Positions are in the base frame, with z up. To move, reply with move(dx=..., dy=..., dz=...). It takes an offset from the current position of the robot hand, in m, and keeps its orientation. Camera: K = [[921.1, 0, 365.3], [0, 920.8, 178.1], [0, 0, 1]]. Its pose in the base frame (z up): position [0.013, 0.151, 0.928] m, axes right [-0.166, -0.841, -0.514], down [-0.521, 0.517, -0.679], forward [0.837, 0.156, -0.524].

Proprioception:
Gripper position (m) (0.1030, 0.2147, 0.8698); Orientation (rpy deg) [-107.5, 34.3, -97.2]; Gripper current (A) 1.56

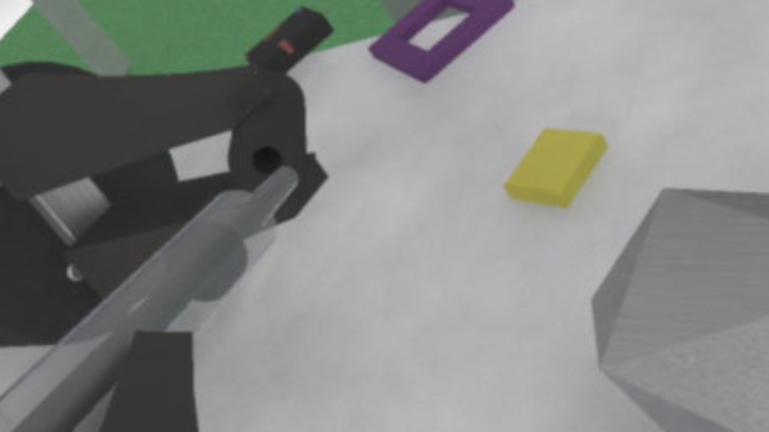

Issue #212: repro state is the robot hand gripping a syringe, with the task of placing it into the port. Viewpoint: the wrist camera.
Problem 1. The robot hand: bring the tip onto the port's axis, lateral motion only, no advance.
move(dx=0.0003, dy=0.0036, dz=0.0019)
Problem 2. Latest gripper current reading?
1.56 A
